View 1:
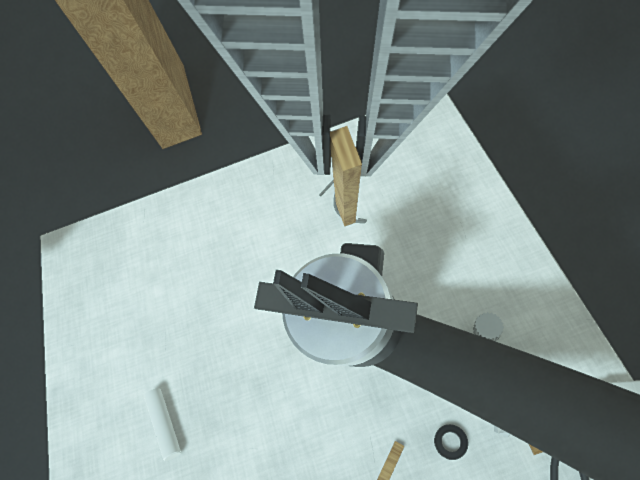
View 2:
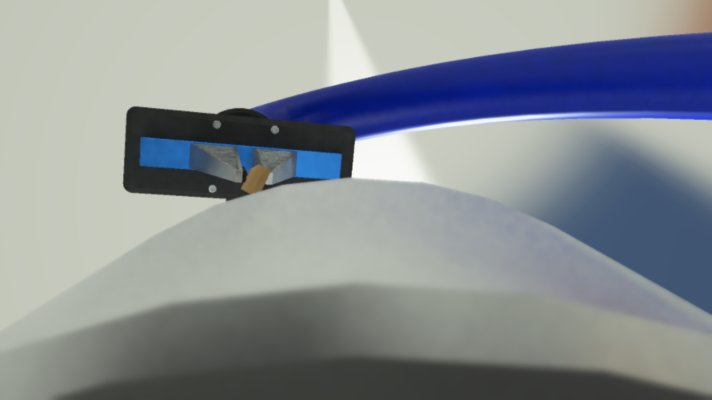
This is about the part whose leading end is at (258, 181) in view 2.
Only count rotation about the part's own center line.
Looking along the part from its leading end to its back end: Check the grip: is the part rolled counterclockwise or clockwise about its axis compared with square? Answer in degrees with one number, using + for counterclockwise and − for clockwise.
-22
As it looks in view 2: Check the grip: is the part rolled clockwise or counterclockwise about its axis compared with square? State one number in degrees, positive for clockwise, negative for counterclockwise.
22
